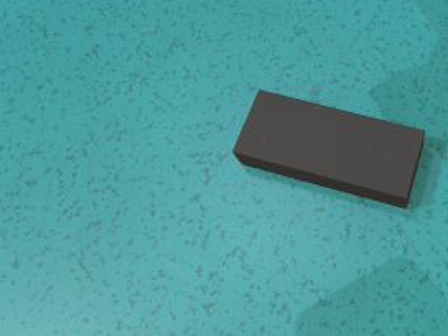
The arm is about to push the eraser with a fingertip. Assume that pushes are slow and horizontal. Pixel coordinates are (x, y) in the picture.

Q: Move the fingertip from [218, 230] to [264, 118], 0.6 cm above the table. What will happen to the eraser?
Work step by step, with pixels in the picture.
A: In the picture, it goes mostly up.
The center of mass is at [331, 147].
The push's line passes left of the center of mass.
Pushing up, left of the center of mass, turns it clockwise.
Answer: It slides, and turns clockwise by about 45° (seen from above).
